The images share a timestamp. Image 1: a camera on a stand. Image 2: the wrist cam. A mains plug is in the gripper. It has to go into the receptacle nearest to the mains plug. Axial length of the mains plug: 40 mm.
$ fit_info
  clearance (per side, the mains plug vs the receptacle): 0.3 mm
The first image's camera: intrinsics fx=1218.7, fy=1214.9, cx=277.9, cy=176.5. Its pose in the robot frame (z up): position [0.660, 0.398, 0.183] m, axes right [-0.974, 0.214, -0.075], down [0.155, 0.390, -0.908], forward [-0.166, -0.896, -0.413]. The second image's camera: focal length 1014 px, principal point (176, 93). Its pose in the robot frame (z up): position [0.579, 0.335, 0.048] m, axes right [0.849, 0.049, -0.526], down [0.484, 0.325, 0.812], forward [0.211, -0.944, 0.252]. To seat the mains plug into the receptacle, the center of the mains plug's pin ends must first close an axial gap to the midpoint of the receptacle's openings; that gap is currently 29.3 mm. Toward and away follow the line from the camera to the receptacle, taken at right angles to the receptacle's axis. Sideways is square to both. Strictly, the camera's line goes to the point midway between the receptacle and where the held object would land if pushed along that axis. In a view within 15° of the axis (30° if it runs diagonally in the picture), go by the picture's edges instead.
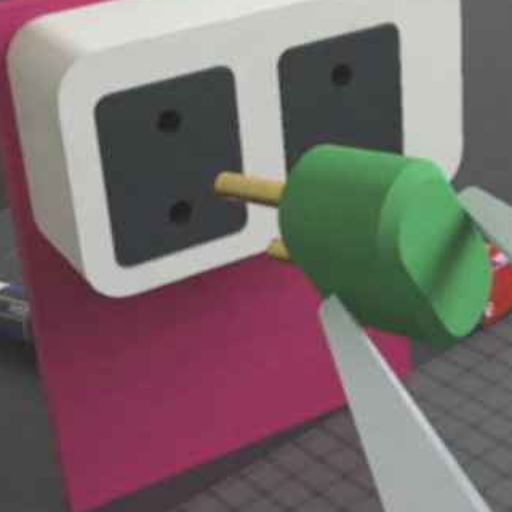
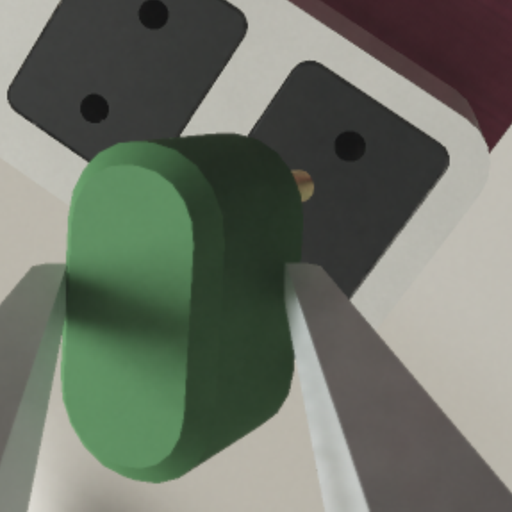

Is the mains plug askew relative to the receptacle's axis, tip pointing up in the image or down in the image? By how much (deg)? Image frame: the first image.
19° down
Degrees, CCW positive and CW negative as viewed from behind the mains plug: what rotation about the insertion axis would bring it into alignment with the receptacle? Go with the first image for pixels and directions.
-32°
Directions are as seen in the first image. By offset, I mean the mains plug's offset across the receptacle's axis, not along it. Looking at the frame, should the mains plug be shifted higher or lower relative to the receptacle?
Lower
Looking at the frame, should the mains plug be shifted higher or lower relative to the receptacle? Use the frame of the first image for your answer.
Lower
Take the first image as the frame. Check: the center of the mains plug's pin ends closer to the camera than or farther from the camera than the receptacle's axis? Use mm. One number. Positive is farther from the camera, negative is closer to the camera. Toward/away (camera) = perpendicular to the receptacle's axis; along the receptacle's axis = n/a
-0.8
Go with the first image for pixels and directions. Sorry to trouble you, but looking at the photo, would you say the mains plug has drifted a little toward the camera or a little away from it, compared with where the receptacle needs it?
toward
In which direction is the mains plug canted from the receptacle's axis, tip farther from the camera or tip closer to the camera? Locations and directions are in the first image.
closer
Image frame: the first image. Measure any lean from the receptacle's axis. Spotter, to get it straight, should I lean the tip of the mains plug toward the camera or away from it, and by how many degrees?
Away from the camera, 11°
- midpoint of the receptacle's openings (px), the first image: (175, 168)
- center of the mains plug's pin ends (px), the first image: (248, 218)
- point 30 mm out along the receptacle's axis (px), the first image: (251, 224)
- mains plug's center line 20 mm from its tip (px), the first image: (342, 237)
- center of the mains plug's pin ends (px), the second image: (296, 255)
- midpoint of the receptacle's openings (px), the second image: (316, 193)
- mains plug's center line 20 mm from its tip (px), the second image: (222, 281)
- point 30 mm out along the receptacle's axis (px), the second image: (299, 251)
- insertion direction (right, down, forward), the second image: [0.21, -0.16, 0.96]
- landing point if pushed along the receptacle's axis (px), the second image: (313, 198)
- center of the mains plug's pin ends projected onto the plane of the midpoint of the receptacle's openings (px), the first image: (174, 163)
